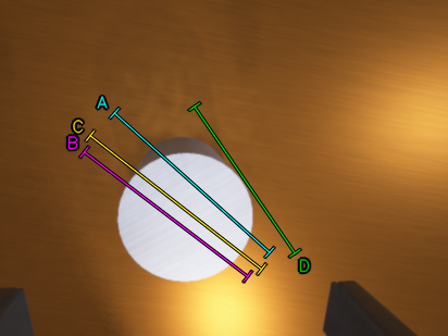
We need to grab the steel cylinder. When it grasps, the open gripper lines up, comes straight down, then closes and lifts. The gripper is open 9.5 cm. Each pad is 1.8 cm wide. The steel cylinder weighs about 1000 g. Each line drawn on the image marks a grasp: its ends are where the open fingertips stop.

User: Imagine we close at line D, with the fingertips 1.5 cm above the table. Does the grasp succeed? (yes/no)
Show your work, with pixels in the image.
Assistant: Open fingertips: (194, 106) and (294, 253)
Way in: clear.
The fingers overlap it by 4.8 cm from their tips.
They only catch its edge, so the first finger pushes it aside.
Answer: no
